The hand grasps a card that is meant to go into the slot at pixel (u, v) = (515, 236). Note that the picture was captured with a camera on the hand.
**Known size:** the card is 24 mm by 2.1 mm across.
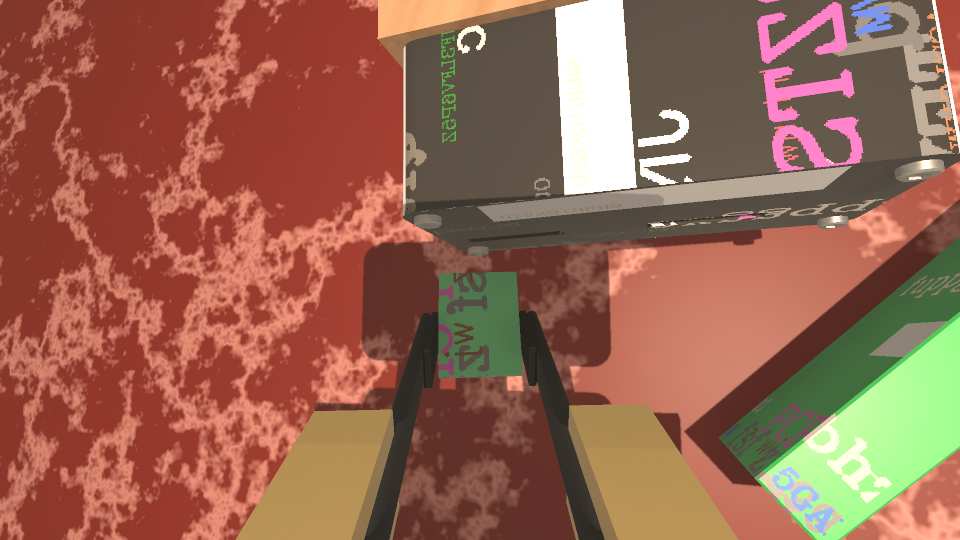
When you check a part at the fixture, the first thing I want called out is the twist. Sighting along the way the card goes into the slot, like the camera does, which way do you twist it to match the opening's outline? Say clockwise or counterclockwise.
counterclockwise

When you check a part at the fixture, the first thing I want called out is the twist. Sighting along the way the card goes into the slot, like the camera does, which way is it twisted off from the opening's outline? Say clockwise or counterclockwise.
clockwise

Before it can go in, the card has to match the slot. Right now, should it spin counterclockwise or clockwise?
counterclockwise

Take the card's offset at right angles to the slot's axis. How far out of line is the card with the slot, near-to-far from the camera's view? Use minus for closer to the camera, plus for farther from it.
+22.2 mm

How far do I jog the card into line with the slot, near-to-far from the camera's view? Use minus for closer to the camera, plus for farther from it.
-22.2 mm

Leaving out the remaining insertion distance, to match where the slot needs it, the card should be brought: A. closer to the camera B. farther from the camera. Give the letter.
A

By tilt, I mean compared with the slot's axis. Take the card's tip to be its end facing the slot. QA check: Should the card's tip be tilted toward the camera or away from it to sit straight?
The tip should be tilted 15° toward the camera.

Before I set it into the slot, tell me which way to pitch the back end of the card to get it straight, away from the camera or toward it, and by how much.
Away from the camera by 15°

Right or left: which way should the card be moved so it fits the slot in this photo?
right
